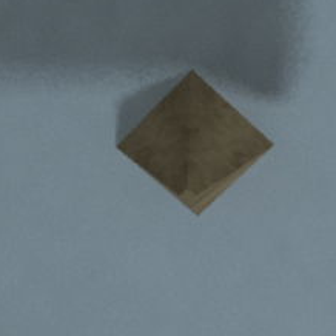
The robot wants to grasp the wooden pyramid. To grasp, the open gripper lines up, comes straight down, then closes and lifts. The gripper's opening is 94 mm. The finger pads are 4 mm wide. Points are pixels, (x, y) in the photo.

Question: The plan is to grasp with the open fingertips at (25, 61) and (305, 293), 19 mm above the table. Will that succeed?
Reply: Yes.
